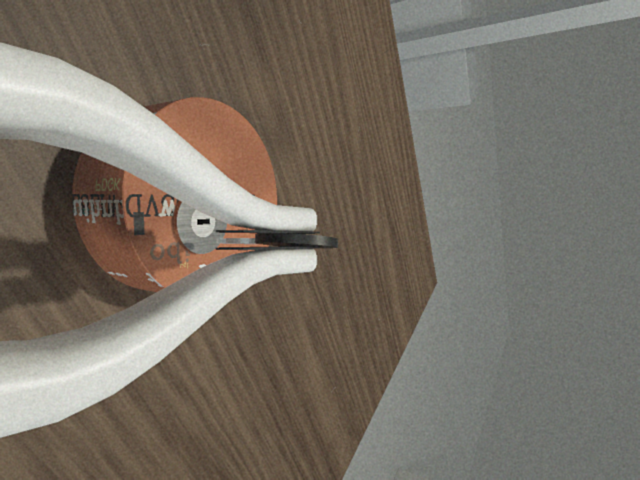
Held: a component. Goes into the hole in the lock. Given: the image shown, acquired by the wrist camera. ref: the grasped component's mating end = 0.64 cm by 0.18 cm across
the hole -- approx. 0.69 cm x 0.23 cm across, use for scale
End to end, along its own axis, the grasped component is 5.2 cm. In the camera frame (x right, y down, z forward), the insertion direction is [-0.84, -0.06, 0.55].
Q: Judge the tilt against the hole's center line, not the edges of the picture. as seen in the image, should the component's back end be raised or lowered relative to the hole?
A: it should be lowered.
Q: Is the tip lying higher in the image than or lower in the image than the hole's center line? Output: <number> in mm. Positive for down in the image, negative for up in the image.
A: 7
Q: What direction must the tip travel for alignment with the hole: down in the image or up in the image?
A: Up
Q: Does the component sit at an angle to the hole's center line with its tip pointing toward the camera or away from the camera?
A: Away
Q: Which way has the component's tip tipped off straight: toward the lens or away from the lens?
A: Away from the lens, by 5°.
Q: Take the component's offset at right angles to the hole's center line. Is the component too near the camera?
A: Yes
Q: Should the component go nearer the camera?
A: No
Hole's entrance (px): x=203, y=221
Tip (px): x=218, y=241
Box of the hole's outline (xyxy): [196, 218, 210, 225]
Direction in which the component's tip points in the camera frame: [-0.79, 0.00, 0.61]
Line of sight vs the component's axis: 39 degrees
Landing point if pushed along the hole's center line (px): x=197, y=239
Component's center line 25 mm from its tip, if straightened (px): x=269, y=245
